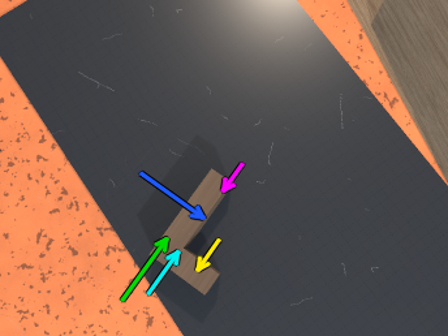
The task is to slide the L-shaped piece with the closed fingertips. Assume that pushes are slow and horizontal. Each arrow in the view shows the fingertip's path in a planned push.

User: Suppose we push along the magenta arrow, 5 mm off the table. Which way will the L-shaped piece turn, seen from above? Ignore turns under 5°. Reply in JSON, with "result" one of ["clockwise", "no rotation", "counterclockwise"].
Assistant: {"result": "no rotation"}
